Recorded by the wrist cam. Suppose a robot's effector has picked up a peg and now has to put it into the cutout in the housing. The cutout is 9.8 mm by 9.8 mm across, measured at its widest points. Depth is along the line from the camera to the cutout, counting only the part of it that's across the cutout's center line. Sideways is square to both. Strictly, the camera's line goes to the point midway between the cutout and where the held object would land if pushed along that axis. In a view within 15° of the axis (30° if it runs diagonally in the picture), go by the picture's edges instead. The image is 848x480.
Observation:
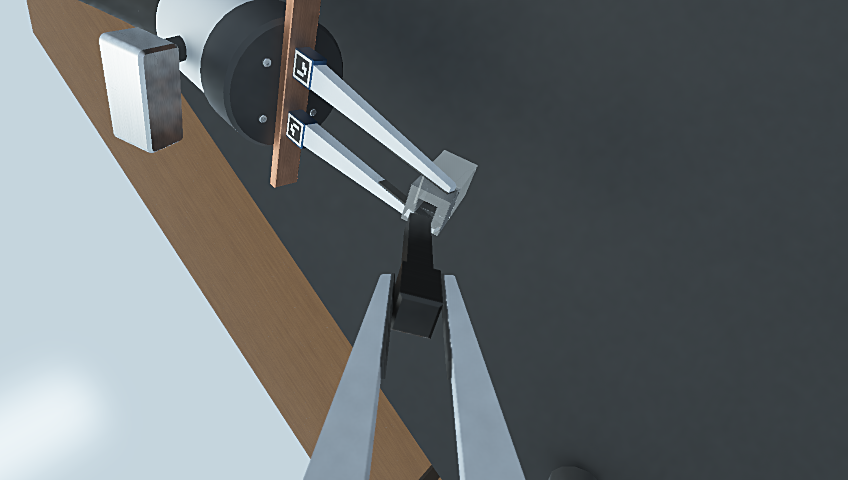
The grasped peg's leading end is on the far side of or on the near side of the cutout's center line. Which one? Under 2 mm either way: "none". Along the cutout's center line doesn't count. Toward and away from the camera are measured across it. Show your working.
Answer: Tip at (417, 224), cutout at (424, 210)
Gap along the axis ≈ 19.6 mm
Pushed straight in, it lands at (433, 204)
Its miss has a component of 9.9 px to the near side
Scale that way ≈ 1.77 px/mm
Offset = 9.9 / 1.77 = 5.6 mm
=> near side

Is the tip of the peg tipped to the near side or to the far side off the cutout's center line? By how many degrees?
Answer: far side, 19°

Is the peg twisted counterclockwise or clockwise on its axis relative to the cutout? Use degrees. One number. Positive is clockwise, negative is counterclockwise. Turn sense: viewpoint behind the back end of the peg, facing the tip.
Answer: -3

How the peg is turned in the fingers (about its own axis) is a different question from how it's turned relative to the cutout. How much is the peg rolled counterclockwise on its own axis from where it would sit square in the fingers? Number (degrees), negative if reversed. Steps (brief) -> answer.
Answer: Across its tip, its midline runs from (406, 221) to (427, 227)
Square in the fingers, that would run from (406, 224) to (428, 224)
So it's rolled about 15° clockwise
=> -15

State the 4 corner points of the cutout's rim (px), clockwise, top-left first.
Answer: (418, 198), (437, 207), (431, 223), (412, 214)

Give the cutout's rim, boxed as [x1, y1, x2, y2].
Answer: [412, 198, 437, 223]

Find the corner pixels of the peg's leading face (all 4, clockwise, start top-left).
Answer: (409, 212), (430, 217), (424, 236), (404, 231)

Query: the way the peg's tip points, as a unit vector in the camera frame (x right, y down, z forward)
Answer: [-0.01, -0.42, 0.91]

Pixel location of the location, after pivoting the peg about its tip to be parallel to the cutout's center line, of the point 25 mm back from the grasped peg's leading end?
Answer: (393, 255)
